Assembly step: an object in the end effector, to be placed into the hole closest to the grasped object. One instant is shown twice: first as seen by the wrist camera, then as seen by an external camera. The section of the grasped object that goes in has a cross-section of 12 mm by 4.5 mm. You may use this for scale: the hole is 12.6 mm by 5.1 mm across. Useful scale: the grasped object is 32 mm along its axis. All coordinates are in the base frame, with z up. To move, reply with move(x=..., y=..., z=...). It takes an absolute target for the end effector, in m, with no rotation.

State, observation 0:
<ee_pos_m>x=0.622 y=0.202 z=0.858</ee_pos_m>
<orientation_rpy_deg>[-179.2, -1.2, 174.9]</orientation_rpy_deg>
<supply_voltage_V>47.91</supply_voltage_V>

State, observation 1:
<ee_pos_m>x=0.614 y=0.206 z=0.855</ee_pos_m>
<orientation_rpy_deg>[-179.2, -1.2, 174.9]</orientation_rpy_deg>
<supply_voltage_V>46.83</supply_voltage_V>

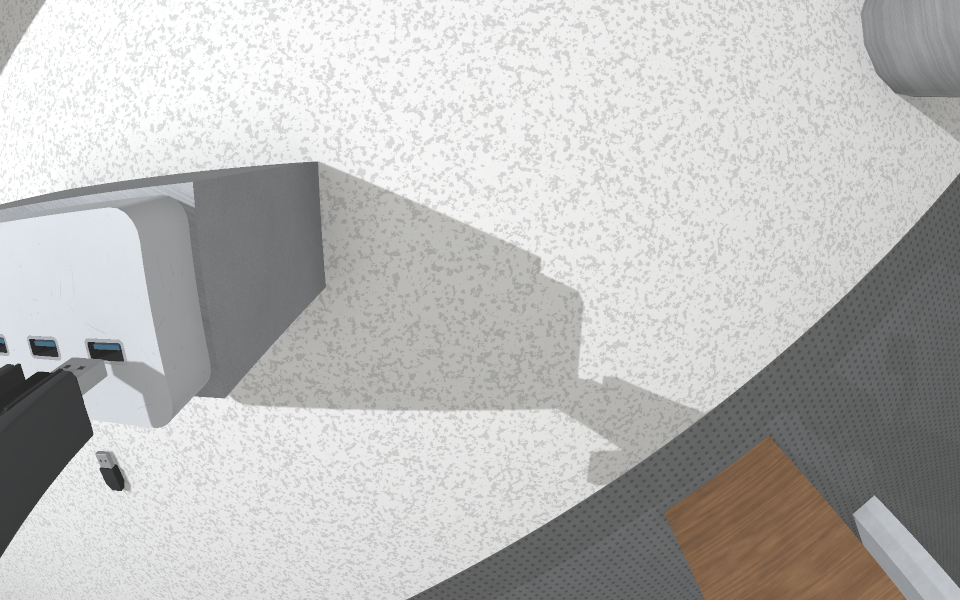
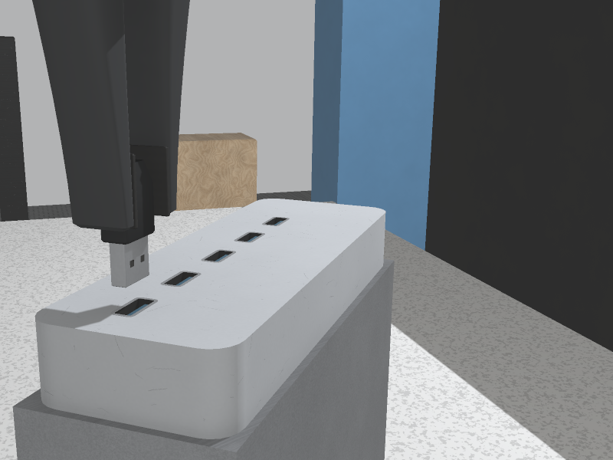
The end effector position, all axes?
x=0.614 y=0.206 z=0.855

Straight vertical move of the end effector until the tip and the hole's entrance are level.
move(x=0.614, y=0.206, z=0.848)

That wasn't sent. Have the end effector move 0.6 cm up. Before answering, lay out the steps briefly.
Now at x=0.614 y=0.206 z=0.855
Move by x=0.000 y=0.000 z=0.006
x: 0.614 + 0.000 = 0.614
y: 0.206 + 0.000 = 0.206
z: 0.855 + 0.006 = 0.861
Answer: move(x=0.614, y=0.206, z=0.861)
